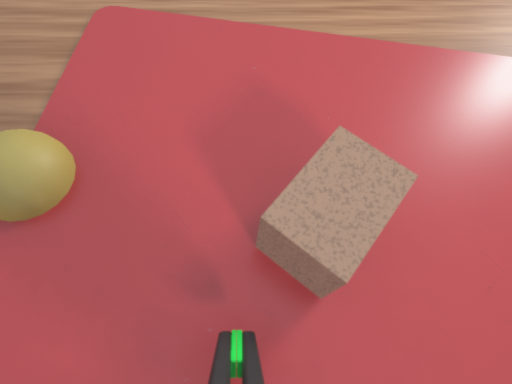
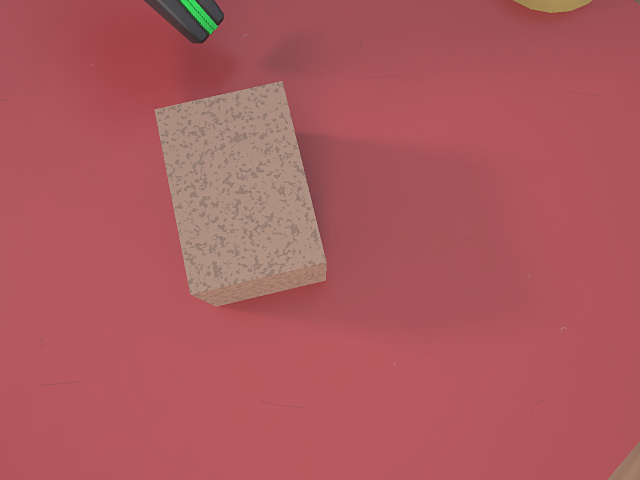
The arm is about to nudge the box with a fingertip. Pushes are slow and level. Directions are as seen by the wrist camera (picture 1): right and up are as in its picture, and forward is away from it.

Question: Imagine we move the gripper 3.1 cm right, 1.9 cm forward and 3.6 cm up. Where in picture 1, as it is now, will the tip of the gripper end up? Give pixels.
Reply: (301, 248)

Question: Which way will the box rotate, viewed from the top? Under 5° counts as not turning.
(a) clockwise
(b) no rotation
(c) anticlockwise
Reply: b

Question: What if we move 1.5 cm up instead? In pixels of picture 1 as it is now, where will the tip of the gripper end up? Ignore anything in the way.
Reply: (236, 303)

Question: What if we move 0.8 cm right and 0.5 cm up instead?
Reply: (254, 325)

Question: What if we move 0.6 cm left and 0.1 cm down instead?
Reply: (223, 340)
